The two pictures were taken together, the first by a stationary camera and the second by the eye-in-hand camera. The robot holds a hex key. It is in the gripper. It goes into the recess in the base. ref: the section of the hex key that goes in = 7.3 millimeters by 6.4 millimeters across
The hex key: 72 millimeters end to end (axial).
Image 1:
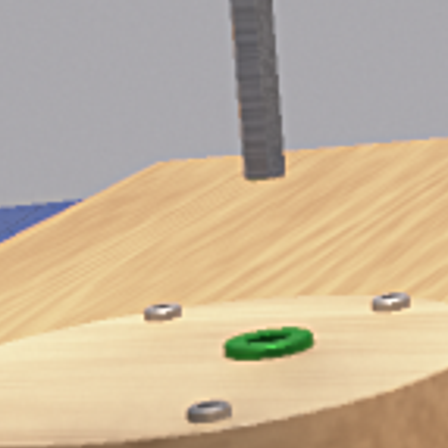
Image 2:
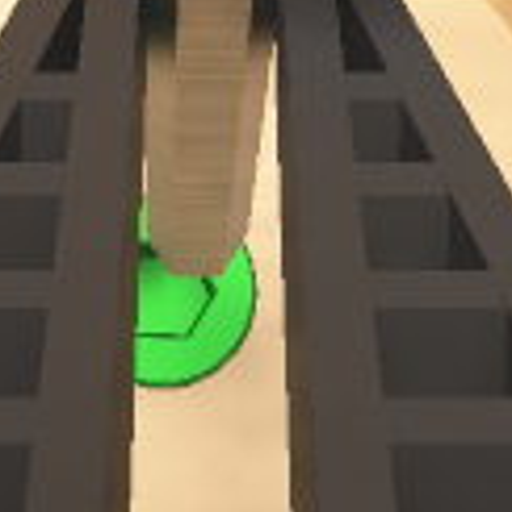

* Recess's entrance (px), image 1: (267, 337)
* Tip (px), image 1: (264, 179)
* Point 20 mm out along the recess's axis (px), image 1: (251, 216)
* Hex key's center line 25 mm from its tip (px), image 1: (252, 22)
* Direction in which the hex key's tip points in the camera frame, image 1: [0.08, 0.98, 0.18]
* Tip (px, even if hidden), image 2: (196, 232)
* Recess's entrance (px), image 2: (163, 288)
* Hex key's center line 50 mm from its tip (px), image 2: (209, 27)
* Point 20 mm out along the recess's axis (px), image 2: (159, 258)
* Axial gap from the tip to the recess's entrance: 25.7 mm
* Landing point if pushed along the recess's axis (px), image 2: (197, 273)
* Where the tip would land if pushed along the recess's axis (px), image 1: (285, 334)

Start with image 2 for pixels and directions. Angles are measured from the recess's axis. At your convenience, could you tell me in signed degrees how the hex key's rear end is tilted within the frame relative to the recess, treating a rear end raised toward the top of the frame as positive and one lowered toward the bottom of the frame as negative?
+6°

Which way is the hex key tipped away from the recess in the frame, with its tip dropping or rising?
dropping

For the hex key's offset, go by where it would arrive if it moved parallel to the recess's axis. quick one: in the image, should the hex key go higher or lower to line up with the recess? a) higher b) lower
b

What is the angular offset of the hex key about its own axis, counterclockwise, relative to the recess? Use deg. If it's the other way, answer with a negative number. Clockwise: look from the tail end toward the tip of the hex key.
+2

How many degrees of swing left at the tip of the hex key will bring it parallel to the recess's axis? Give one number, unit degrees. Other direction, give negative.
-1

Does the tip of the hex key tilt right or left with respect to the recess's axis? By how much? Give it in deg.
Left, 1 degree
